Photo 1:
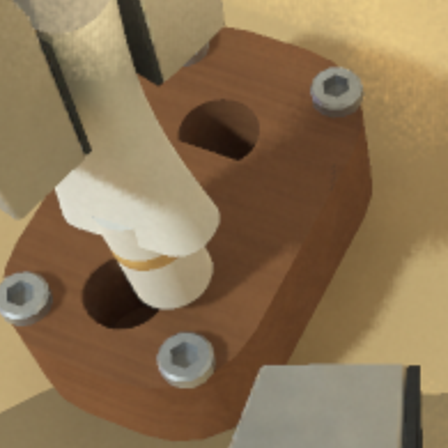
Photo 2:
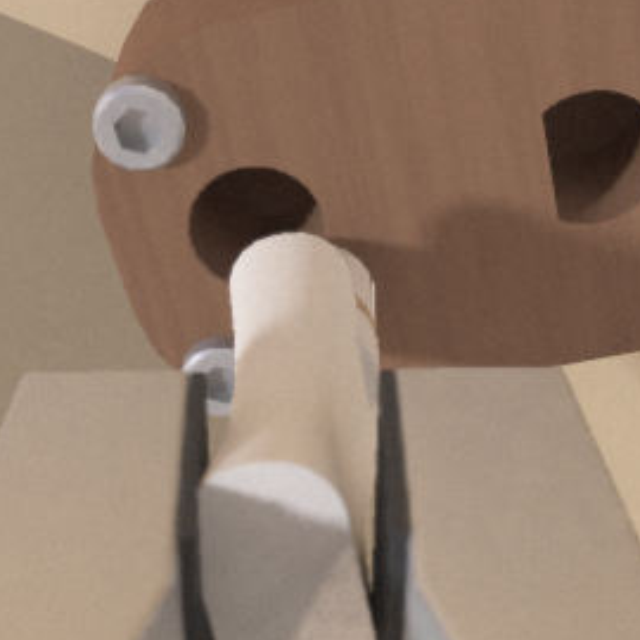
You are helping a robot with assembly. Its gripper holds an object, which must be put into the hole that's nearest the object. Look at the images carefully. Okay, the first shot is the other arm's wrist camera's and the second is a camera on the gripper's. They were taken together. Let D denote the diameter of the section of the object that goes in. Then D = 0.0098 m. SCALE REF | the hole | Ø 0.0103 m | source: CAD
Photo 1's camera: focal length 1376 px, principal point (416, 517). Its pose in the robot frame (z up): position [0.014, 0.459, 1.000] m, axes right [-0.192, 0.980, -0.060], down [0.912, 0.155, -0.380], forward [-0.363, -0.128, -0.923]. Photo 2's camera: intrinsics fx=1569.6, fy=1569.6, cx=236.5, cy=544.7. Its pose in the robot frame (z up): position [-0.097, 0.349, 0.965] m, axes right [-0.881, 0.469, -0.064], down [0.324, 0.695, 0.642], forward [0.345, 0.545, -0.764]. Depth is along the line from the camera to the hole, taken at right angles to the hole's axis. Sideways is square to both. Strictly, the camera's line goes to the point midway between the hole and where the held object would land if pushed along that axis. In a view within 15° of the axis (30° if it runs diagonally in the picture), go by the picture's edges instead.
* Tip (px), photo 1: (174, 277)
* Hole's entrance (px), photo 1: (124, 291)
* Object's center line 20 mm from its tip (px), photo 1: (113, 164)
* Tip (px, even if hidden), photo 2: (312, 299)
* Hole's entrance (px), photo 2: (256, 230)
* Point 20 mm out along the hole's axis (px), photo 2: (240, 376)
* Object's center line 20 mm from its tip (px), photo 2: (304, 418)
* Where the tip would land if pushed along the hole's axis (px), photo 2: (313, 286)
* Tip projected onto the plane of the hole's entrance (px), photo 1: (178, 286)

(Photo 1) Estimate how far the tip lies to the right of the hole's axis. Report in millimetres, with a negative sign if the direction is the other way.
6

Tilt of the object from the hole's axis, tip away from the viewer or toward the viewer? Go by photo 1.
Toward

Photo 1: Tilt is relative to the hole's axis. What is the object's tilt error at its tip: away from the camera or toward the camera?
The tip is off by 7° toward the camera.

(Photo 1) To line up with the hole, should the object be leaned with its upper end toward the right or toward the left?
Its upper end should be leaned toward the right.
